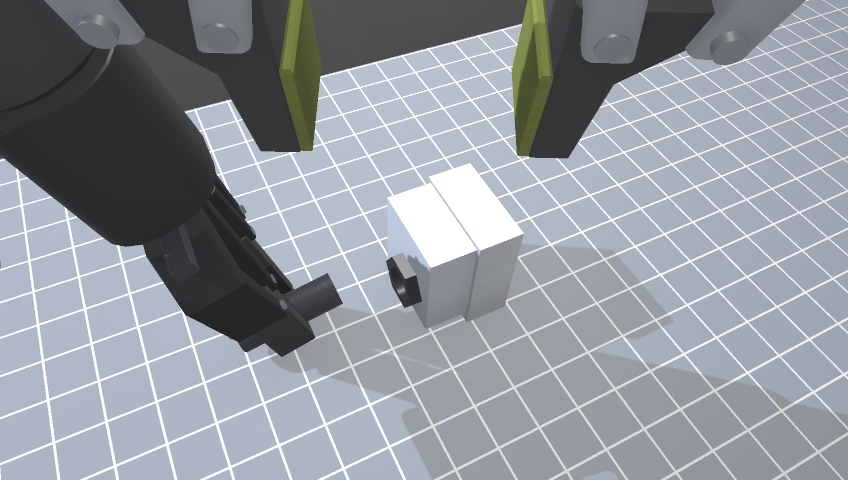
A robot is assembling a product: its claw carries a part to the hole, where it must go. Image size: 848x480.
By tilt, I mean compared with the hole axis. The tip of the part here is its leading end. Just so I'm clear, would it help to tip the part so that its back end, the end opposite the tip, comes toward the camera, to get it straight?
Yes
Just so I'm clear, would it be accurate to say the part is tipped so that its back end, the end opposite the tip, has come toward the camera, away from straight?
No
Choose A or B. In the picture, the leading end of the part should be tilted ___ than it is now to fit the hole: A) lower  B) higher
A
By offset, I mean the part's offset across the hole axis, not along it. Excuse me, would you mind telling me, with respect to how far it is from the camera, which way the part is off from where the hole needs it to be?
Too far from the camera
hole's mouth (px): [398, 282]
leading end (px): [335, 288]
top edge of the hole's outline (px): [392, 266]
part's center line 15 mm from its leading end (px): [310, 300]
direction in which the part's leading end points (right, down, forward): [0.88, -0.44, 0.18]
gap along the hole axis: 32.7 mm
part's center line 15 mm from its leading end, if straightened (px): [309, 298]
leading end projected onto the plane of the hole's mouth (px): [389, 267]
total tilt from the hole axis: 10.0°
